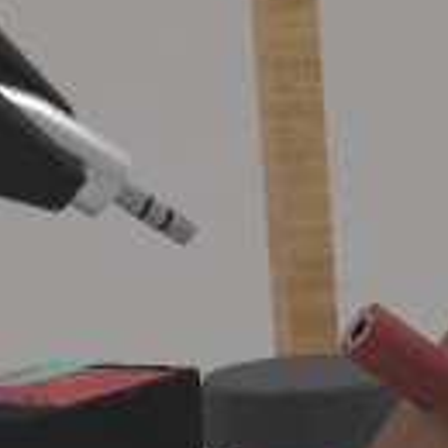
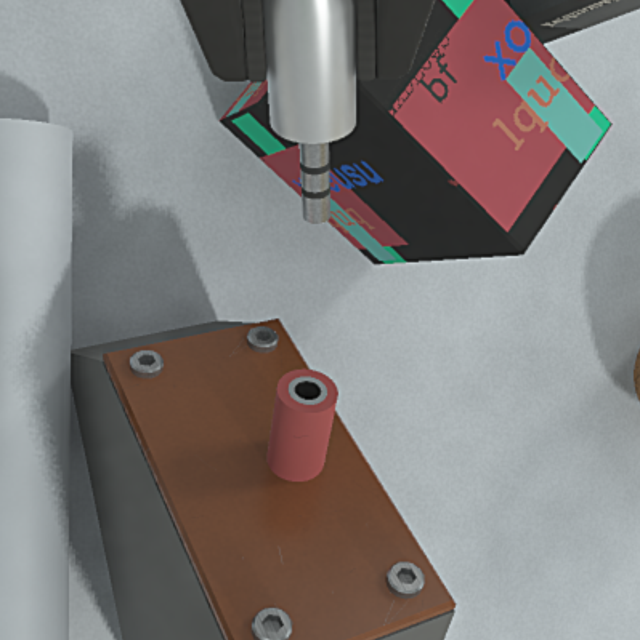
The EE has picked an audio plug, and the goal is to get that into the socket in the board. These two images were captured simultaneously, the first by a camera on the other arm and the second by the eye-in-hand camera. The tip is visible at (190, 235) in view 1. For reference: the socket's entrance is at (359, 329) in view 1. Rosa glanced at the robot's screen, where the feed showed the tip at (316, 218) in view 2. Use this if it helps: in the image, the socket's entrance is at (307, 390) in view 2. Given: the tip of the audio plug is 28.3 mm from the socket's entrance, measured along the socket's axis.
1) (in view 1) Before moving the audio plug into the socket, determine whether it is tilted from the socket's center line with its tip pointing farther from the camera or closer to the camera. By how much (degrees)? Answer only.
8.6 deg farther

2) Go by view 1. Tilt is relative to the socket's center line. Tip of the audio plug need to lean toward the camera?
Yes

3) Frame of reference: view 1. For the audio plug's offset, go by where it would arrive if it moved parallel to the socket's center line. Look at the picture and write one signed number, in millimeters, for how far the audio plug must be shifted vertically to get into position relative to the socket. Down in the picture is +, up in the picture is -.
-2.9 mm

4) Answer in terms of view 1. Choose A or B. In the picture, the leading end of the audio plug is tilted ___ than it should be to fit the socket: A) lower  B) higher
B

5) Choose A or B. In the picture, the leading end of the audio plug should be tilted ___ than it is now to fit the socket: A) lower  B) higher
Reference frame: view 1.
A

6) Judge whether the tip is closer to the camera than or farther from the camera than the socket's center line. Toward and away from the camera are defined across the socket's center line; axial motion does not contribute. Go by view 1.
closer

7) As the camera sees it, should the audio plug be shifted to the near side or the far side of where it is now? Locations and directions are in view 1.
the far side
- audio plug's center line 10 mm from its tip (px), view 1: (132, 199)
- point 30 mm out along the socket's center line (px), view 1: (190, 210)
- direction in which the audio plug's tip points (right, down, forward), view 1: [0.80, 0.46, 0.39]
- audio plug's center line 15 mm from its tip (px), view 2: (313, 113)
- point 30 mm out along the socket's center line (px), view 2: (337, 220)
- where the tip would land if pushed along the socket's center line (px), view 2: (291, 378)
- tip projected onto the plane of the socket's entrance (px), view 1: (350, 347)
